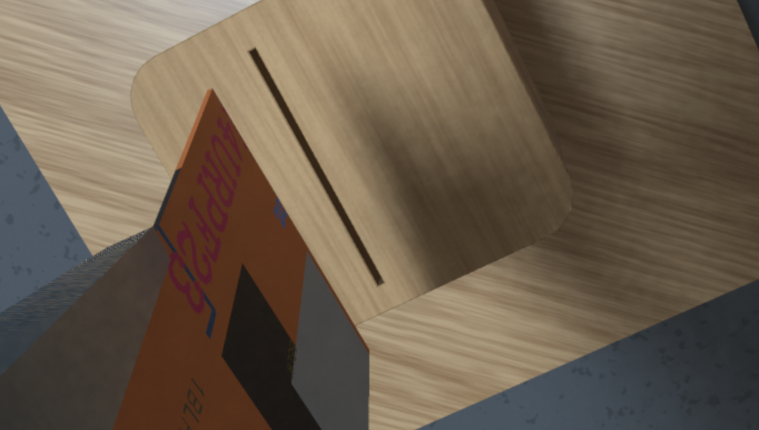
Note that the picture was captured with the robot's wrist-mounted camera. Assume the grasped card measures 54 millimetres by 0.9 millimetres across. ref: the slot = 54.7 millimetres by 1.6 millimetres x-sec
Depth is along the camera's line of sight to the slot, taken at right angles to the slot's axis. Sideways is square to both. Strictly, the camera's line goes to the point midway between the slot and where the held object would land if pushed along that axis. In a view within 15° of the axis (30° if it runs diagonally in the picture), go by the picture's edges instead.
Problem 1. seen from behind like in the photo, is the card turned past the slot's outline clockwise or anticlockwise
clockwise

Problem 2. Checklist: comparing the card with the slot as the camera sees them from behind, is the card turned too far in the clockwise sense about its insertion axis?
Yes

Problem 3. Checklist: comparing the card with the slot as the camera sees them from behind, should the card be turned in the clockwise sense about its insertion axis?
No

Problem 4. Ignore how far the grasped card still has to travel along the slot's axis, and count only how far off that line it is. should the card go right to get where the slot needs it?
no

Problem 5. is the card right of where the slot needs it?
yes

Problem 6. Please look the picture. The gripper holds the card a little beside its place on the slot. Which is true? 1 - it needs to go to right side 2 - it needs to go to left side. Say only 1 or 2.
2

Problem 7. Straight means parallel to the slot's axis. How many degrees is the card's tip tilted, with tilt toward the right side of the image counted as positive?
-11°

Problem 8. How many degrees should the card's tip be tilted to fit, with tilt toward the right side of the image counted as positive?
11°

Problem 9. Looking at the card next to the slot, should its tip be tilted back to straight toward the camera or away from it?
Its tip should be tilted back away from the camera.

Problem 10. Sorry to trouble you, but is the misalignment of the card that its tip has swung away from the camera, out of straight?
No

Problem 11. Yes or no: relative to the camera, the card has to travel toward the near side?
No

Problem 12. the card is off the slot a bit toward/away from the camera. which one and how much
toward, 2.3 mm
